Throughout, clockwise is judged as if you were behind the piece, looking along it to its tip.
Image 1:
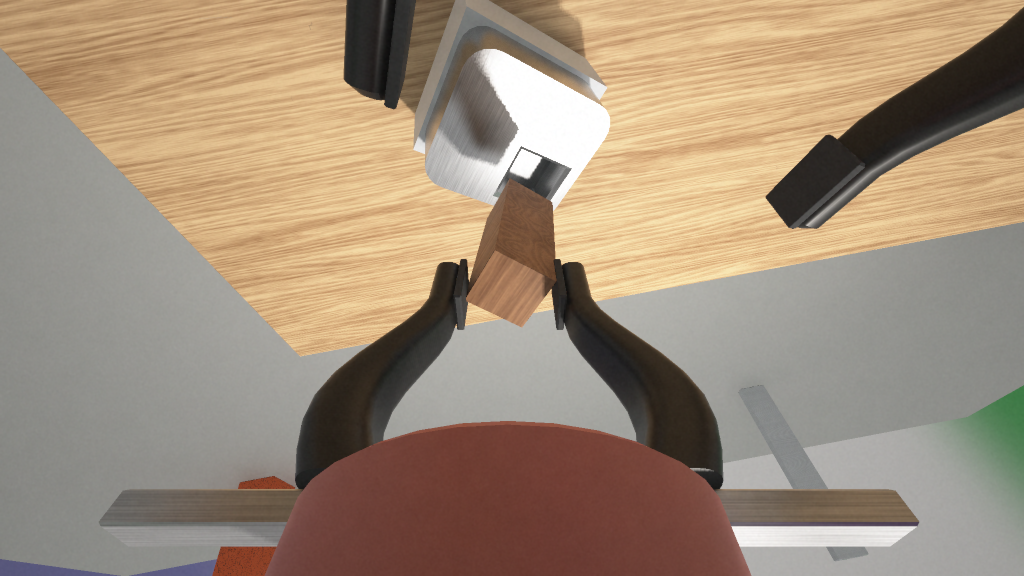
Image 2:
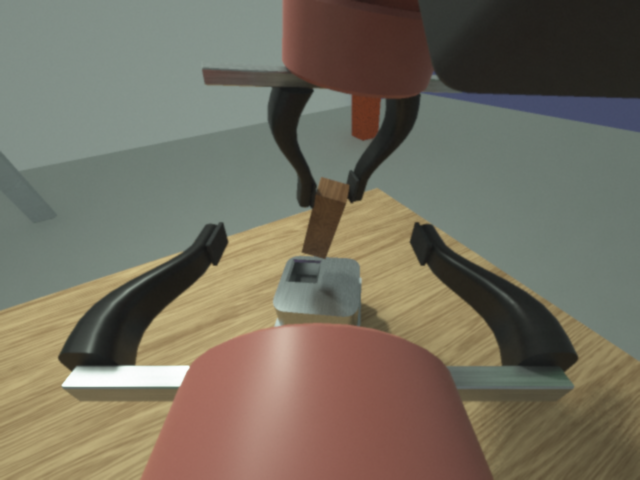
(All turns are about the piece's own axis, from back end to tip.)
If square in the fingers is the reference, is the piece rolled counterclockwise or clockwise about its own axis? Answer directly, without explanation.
Clockwise
